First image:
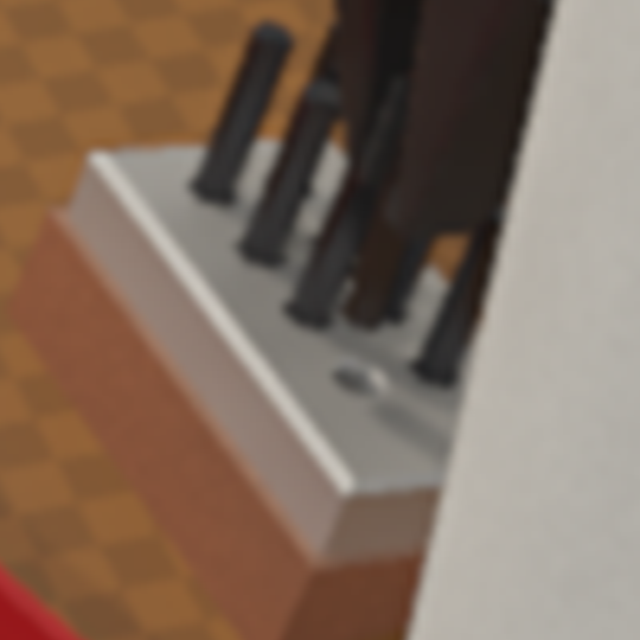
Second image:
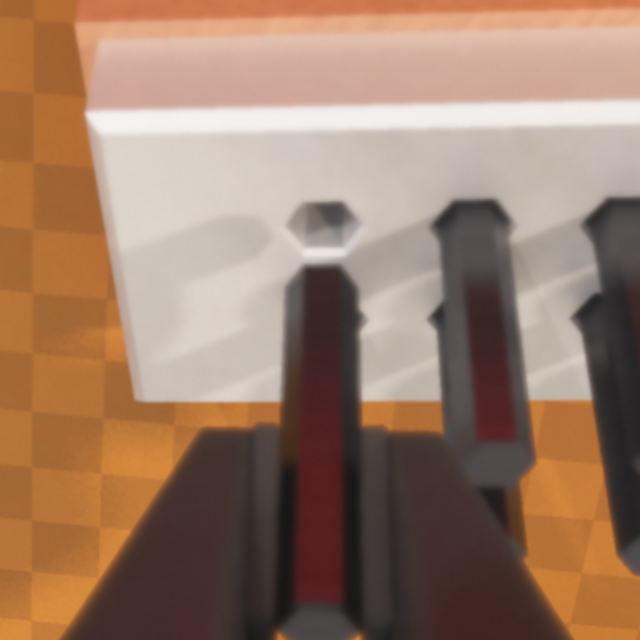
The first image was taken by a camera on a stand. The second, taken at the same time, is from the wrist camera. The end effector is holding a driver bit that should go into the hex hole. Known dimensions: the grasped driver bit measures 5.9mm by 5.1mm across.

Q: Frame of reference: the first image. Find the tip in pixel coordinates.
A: (362, 320)

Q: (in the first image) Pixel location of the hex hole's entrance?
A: (358, 378)

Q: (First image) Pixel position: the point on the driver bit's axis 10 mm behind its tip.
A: (385, 255)

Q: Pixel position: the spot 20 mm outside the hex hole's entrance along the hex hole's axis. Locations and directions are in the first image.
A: (413, 249)

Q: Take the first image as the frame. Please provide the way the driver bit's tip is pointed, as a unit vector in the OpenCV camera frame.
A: [-0.17, 0.70, 0.69]

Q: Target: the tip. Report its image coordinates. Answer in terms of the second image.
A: (321, 284)

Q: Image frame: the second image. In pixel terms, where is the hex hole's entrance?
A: (323, 229)

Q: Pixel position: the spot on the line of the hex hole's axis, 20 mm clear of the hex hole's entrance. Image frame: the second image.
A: (322, 415)

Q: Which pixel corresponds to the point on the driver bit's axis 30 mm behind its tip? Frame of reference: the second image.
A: (319, 606)

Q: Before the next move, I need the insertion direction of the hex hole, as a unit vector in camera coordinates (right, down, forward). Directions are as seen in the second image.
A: [0.05, -0.65, 0.75]

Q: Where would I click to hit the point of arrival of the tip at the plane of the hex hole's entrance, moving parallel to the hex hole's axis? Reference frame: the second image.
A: (322, 201)

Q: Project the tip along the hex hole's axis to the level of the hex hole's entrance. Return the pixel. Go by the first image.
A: (336, 380)

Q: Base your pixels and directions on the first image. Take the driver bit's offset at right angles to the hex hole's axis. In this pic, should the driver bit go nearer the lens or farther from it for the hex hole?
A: Farther

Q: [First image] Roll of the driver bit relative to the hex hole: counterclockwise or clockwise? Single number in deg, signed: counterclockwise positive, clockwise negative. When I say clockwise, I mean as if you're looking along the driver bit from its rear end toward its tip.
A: -2

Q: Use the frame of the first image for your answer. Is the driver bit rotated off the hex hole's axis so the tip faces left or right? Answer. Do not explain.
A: Right

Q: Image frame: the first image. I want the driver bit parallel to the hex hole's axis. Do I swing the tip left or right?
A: Left

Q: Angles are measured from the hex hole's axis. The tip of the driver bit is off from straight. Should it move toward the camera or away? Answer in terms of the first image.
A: toward

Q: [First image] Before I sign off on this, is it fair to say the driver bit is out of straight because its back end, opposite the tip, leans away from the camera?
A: No
